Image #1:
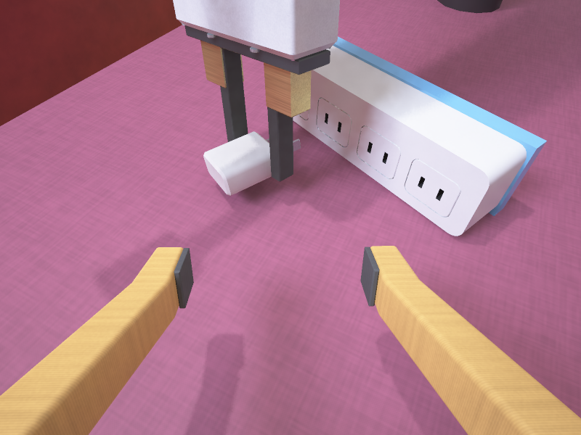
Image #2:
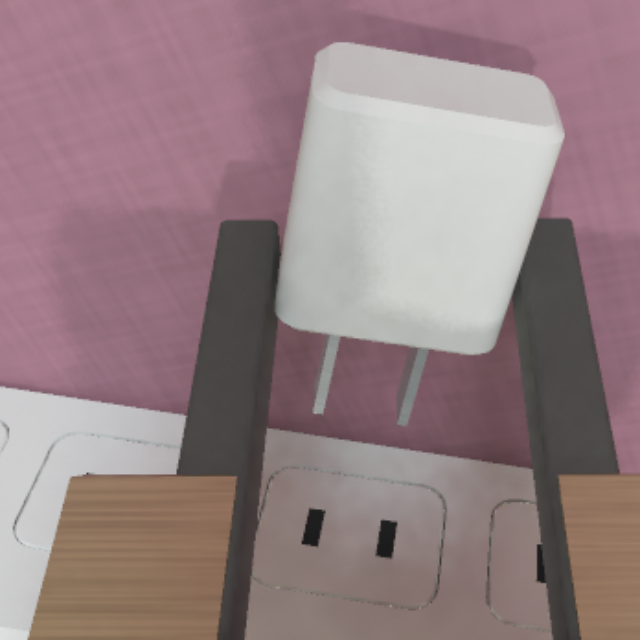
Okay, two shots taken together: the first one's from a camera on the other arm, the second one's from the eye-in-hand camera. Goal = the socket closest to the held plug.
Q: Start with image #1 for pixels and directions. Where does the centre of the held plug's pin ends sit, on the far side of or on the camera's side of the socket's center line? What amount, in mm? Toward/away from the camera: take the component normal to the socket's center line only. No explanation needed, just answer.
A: Camera's side, 1.5 mm
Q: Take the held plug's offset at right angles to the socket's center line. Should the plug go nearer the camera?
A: No
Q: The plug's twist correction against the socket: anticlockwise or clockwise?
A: The twist correction is clockwise.
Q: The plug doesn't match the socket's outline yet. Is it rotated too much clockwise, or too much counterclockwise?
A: It's rotated too much counterclockwise.
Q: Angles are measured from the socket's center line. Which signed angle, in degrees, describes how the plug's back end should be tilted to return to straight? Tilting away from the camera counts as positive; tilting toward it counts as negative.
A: -7°
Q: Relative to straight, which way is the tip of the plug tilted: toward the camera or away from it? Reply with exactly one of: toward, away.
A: toward
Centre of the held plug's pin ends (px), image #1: (294, 139)
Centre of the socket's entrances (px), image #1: (332, 122)
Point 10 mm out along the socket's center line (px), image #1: (321, 128)
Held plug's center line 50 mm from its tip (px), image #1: (222, 171)
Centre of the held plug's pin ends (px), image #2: (359, 406)
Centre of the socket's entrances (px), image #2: (350, 532)
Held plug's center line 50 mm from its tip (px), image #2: (431, 118)
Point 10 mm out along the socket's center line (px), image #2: (353, 496)
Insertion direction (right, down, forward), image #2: [-0.08, 0.77, 0.63]
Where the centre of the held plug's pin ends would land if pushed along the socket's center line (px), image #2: (346, 541)
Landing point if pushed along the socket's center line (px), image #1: (333, 120)
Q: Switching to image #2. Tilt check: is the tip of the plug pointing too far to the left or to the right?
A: left
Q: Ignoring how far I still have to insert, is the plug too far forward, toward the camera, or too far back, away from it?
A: It's too far forward.
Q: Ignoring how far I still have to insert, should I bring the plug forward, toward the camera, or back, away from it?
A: I should bring it back.
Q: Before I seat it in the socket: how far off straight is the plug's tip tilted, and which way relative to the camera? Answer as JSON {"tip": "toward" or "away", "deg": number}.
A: {"tip": "toward", "deg": 4}
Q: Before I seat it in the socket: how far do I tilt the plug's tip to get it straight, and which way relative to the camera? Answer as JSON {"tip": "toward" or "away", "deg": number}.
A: {"tip": "away", "deg": 4}
